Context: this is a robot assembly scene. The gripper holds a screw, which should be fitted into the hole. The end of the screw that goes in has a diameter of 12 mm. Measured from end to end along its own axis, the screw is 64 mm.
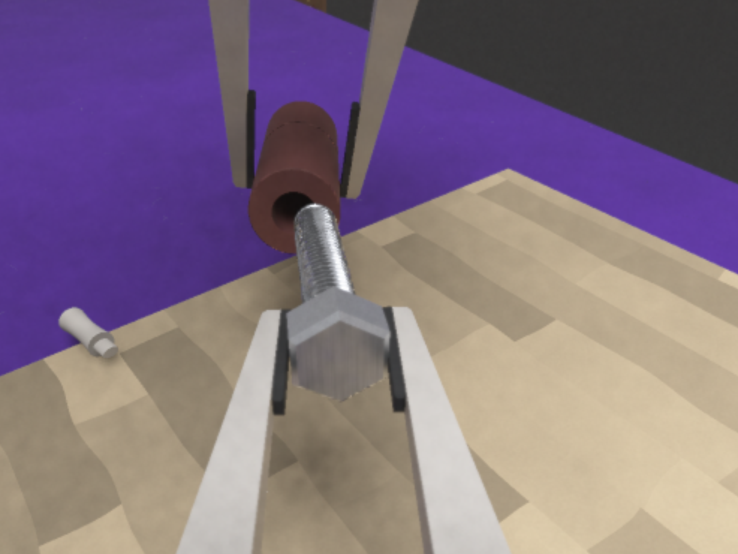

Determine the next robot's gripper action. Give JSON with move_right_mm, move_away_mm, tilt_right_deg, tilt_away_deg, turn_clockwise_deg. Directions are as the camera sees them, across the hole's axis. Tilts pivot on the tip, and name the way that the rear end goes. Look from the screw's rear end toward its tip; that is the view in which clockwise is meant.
{"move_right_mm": -5.9, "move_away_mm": 0.0, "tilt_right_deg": -5, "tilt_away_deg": 3, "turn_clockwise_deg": 0}
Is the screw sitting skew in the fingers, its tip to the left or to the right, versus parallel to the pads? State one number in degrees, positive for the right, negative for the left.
-5
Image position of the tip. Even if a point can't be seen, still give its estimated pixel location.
[315, 223]
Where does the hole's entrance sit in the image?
[294, 213]
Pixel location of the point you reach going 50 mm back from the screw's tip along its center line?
[333, 322]
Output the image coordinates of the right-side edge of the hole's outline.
[317, 215]
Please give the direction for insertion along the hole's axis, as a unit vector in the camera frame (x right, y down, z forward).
[-0.02, -0.62, 0.78]
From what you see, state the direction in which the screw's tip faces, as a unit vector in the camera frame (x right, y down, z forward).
[-0.11, -0.59, 0.80]
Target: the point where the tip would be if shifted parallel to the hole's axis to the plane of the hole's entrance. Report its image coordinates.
[315, 215]
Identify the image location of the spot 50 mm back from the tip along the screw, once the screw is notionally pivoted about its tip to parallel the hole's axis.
[311, 331]
